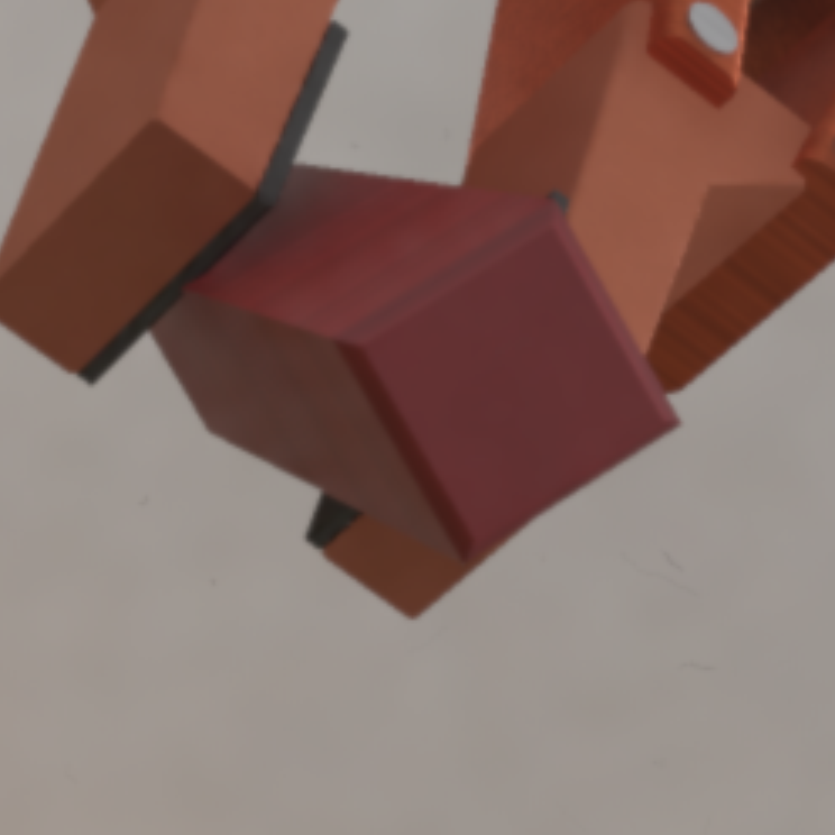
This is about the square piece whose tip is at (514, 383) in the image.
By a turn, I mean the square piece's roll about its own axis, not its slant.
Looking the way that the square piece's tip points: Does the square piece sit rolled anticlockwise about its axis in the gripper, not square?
Yes
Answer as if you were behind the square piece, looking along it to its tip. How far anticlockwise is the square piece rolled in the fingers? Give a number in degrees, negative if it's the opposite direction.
22.9
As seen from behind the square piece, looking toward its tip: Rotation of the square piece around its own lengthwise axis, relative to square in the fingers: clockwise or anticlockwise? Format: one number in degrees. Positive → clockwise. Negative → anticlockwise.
-22.9
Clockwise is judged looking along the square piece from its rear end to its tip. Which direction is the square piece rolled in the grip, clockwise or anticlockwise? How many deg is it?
22.9° anticlockwise
